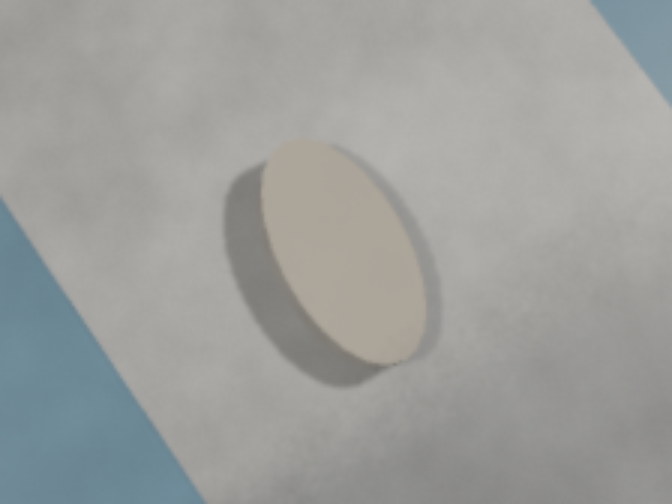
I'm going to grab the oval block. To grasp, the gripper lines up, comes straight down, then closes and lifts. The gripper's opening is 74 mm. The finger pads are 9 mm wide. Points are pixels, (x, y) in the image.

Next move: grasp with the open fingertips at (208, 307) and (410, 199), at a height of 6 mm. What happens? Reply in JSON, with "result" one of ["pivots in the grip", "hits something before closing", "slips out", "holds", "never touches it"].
{"result": "holds"}
